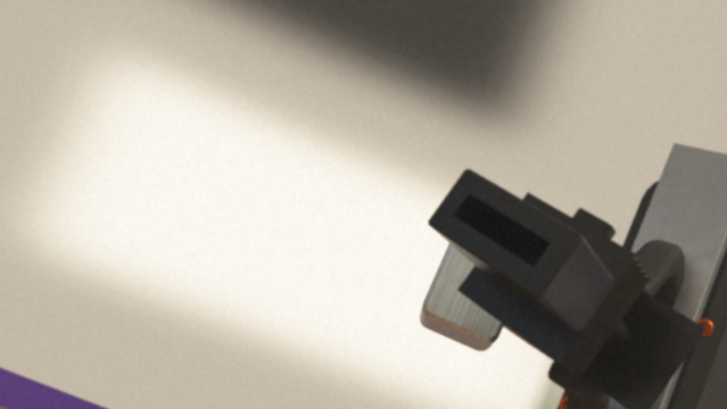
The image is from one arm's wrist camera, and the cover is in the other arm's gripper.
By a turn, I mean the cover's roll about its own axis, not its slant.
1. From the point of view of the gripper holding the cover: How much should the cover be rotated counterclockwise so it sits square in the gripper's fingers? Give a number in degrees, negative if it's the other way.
-13
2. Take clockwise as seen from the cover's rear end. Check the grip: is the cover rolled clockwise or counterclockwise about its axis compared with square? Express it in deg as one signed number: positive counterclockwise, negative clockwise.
13
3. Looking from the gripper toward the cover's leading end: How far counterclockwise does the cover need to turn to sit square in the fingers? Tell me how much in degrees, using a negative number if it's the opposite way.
-13
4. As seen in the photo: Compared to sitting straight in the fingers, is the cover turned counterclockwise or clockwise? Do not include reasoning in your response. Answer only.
Clockwise
